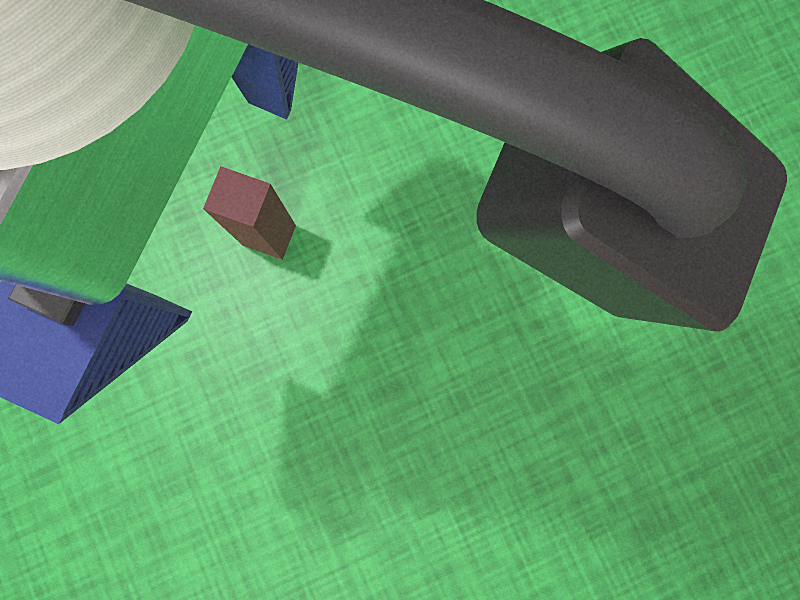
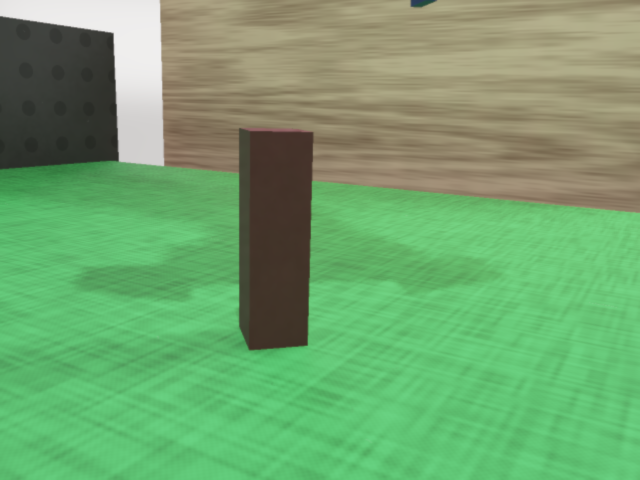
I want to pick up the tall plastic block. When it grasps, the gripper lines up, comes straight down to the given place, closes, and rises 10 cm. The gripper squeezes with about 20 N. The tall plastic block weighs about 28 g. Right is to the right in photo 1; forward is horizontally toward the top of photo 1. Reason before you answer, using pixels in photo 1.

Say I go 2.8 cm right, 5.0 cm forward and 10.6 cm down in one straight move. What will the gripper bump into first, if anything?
Path of the gripper's tip: (221, 205) to (332, 170)
Height above the table: 11.3 cm to 0.7 cm
After 8.6 cm, a finger hits the tall plastic block at (222, 207).
Answer: The tall plastic block
